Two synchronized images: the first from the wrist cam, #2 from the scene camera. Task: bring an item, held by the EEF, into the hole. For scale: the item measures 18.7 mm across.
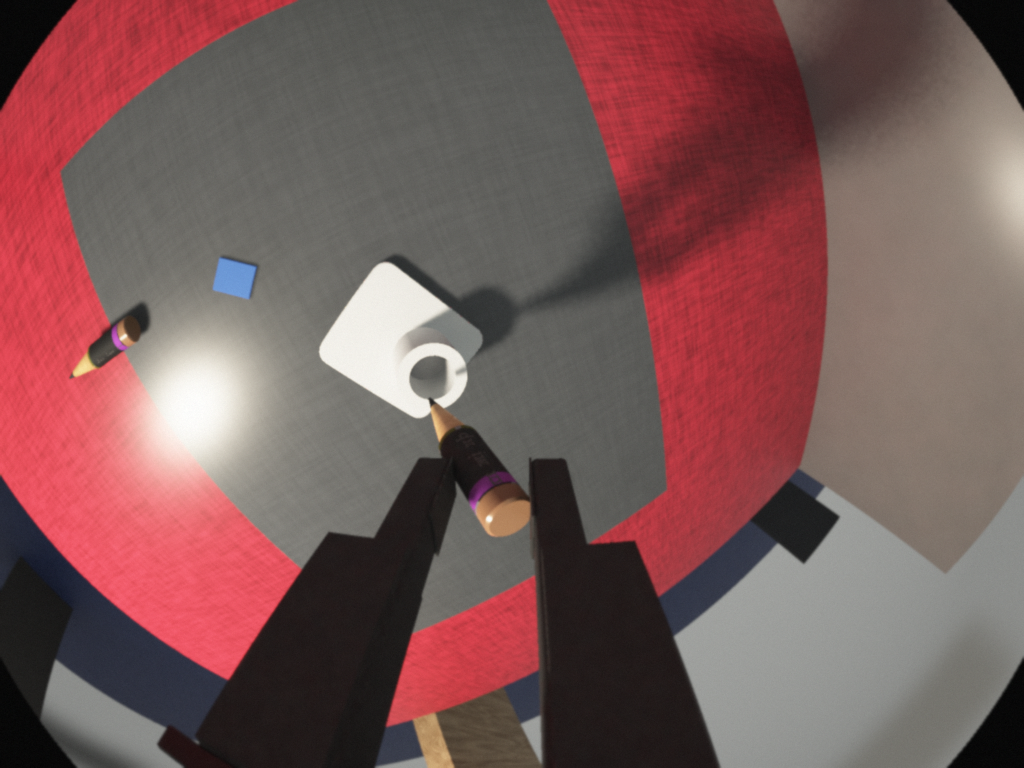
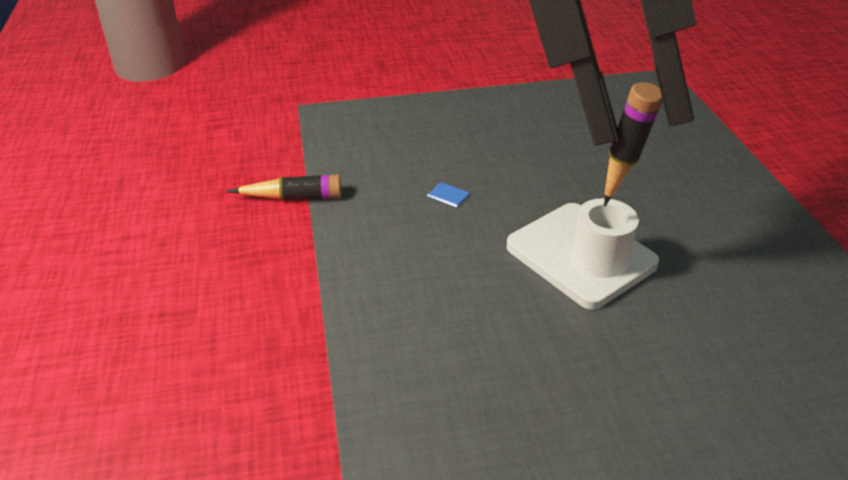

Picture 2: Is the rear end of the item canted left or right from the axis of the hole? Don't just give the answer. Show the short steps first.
Leading end at [604, 205]
50 mm back along its center line: [627, 145]
If it were straight, that would be at [617, 140]
The difference has a component of 11.1 px right
At about 1.7 px/mm, that's 11.1 / 1.7 = 6.5 mm
Its rear end leans asin(6.5 / 50) = 7° that way, so its leading end points left
=> Right
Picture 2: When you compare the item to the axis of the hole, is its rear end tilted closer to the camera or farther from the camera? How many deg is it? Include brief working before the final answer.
Leading end at [604, 205]
50 mm back along its center line: [627, 145]
If it were straight, that would be at [617, 140]
The difference has a component of 2.7 px closer to the camera
At about 0.88 px/mm, that's 2.7 / 0.88 = 3.1 mm
Its rear end leans asin(3.1 / 50) = 4° that way, so its leading end points farther from the camera
=> 4° closer
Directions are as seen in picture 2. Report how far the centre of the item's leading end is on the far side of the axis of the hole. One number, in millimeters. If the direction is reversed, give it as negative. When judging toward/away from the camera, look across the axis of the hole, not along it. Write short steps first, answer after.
Picture 2: leading end at [604, 205], hole at [608, 216]
Picture 1: leading end at [429, 399], hole at [432, 378]
Let g be the gap along the axis, d the offset away from picture 2's camera, and s the offset to the right in picture 2
s ≈ -3.5 mm
In picture 2 it looks 6.4 mm out along the axis: 0.8 g + 0.6 d = 6.4
In picture 1 it looks 9.1 mm out along the axis: 0.39 g - 0.82 d + 0.41 s = 9.1
Solving: g = 13.0 mm, d = -6.7 mm
=> -6.7
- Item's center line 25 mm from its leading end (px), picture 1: [445, 423]
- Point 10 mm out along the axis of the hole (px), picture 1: [435, 384]
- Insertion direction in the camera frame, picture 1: [-0.37, -0.37, 0.85]
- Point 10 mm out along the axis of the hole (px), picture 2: [610, 204]
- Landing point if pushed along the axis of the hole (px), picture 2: [601, 221]
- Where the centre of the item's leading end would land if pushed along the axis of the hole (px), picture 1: [425, 389]
